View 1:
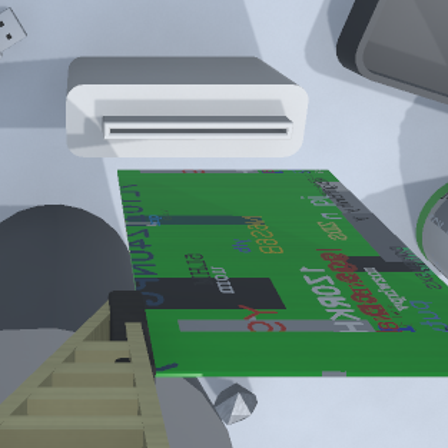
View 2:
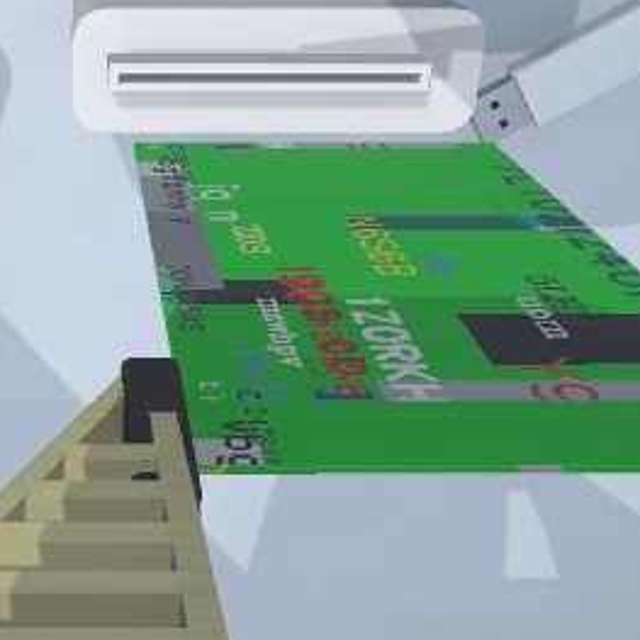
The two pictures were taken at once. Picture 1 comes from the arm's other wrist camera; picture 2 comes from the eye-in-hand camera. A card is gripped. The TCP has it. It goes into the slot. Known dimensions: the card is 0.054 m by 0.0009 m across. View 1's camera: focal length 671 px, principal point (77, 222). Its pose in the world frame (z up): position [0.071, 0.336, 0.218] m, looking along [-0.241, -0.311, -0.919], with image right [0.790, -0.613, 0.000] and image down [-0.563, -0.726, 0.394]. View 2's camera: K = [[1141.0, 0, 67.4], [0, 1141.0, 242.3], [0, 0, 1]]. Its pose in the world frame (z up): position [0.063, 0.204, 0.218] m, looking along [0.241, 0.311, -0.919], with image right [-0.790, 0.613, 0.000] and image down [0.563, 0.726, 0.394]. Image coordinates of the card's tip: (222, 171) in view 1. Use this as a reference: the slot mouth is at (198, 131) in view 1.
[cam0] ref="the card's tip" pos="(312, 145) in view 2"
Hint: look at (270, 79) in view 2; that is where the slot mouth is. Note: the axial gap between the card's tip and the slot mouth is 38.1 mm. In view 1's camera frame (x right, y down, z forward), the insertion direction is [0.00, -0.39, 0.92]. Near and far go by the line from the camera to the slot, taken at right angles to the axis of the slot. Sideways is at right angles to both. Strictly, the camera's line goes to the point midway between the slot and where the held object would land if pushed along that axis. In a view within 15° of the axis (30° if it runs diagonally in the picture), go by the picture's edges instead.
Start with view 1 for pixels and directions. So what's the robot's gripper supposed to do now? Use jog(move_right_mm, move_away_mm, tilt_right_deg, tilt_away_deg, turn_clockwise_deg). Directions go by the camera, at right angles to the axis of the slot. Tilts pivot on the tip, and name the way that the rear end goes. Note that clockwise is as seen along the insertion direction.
jog(0.2, 0.1, 0, 0, 0)
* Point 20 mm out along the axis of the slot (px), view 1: (210, 150)
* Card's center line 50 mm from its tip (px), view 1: (274, 258)
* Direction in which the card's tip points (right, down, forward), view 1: [0.00, -0.40, 0.92]
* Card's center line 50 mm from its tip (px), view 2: (403, 284)
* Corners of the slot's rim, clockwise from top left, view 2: (124, 75), (416, 75), (415, 83), (124, 83)
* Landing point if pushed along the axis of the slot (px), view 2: (271, 79)
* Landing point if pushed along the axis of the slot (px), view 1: (197, 131)
